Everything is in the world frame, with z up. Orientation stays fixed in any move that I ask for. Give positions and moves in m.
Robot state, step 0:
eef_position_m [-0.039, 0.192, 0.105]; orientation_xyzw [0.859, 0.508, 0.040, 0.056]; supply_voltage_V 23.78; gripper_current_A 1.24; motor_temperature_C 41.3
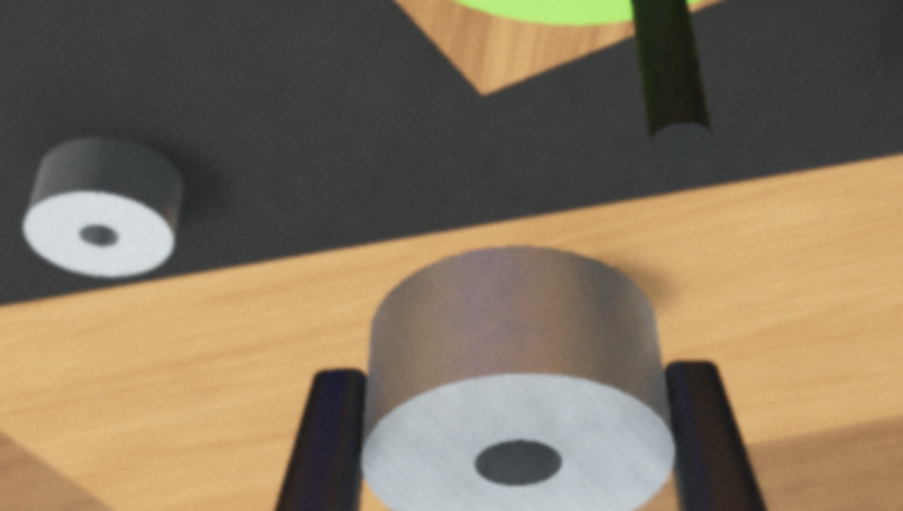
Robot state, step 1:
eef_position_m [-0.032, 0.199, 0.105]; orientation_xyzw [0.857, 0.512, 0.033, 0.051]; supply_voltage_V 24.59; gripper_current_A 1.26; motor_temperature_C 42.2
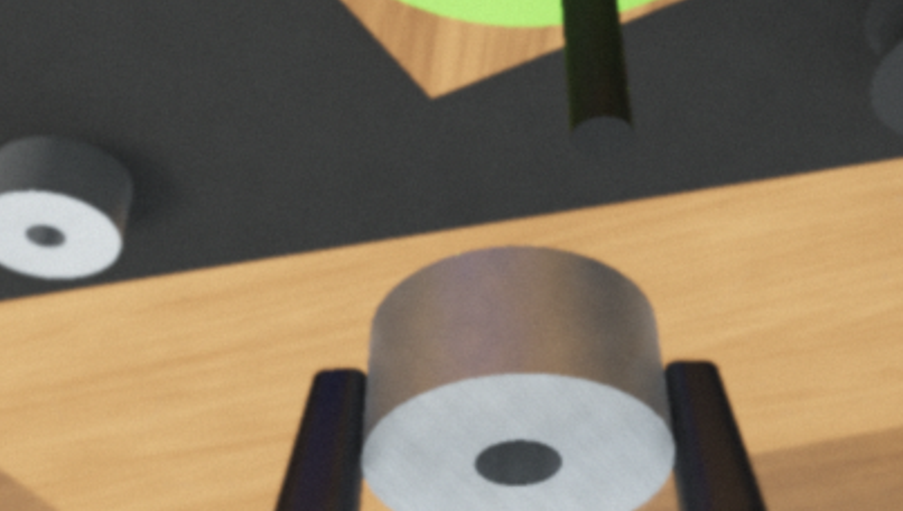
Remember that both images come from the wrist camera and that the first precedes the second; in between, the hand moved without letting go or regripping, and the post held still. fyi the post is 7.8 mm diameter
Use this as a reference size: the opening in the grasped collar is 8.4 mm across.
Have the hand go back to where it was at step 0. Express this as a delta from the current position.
[-0.007, -0.007, 0.000]

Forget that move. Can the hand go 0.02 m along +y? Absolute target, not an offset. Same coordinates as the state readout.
[-0.032, 0.219, 0.105]

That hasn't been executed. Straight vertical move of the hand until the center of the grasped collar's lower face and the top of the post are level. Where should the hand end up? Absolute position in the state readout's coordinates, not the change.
[-0.032, 0.199, 0.077]

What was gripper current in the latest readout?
1.26 A
